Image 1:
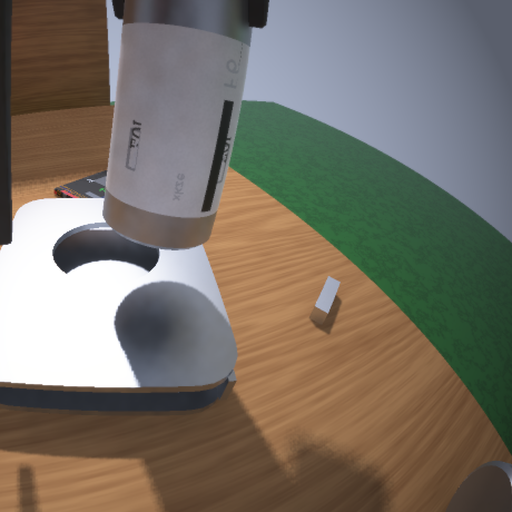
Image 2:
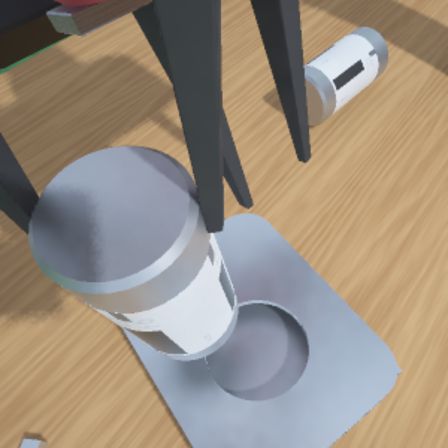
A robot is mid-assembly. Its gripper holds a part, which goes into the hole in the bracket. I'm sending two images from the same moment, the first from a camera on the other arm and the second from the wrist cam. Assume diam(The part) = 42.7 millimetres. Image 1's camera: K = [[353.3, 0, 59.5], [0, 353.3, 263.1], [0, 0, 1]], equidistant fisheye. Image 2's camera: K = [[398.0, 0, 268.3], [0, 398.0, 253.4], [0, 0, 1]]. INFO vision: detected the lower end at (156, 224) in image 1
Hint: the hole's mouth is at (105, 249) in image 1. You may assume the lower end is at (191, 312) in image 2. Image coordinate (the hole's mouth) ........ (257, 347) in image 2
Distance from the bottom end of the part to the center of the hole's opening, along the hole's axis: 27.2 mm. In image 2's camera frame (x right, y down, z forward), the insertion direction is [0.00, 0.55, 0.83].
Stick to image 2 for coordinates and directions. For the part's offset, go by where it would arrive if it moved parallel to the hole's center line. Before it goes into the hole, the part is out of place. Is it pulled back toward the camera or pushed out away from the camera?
Pushed out
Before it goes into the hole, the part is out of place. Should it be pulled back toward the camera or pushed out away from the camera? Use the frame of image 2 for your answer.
Pulled back
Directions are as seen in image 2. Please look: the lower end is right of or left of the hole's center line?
left
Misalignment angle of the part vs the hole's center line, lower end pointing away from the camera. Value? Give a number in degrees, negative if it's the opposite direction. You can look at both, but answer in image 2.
+8
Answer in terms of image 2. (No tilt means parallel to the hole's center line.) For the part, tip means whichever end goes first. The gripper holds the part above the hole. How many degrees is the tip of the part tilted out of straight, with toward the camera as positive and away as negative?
-8°
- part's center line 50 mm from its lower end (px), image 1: (178, 94)
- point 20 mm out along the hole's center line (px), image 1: (106, 212)
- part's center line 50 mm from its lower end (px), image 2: (157, 269)
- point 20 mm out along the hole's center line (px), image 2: (255, 331)
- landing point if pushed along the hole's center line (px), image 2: (200, 335)
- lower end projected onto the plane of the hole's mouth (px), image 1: (150, 279)
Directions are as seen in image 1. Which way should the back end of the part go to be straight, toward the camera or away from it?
Toward the camera, by 6°.
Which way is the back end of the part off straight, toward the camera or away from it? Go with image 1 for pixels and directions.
Away from the camera, by 6°.
